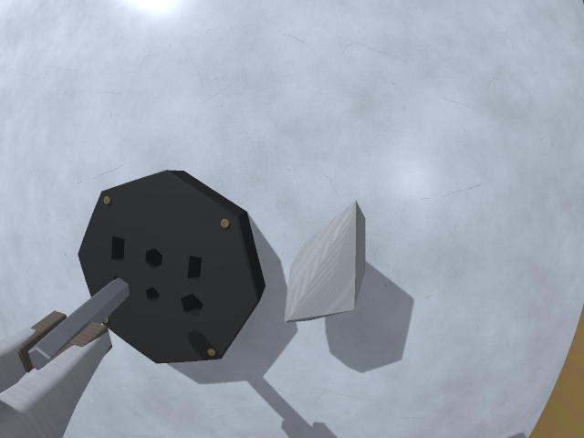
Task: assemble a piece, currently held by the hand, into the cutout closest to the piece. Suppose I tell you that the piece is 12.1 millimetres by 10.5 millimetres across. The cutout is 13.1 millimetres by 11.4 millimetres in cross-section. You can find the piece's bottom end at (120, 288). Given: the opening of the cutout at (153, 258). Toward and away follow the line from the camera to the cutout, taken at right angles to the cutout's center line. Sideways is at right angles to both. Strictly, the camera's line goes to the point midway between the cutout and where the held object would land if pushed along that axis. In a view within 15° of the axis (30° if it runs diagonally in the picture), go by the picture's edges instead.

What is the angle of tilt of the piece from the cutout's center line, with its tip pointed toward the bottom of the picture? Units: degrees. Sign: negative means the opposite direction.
-5
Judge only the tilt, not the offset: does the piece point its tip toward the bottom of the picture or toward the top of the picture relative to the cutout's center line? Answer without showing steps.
Up
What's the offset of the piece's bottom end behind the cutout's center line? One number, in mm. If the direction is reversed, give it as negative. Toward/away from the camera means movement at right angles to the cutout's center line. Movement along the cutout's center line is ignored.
6.7
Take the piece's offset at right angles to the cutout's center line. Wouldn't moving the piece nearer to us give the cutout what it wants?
Yes
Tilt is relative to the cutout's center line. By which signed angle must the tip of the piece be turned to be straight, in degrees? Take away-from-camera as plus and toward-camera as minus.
-6°
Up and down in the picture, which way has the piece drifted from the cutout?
Down
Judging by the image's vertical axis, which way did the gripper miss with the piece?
Down
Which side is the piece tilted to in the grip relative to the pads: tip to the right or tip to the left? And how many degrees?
9° left
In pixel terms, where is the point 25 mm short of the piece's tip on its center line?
(98, 307)
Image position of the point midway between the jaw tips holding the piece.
(81, 328)
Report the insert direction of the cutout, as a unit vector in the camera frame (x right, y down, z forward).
[0.03, -0.12, 0.99]
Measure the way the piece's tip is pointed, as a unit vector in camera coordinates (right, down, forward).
[-0.12, -0.15, 0.98]
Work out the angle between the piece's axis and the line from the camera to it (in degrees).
34
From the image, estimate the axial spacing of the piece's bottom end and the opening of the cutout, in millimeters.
34.0
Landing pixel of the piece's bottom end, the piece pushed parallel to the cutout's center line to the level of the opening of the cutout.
(149, 270)
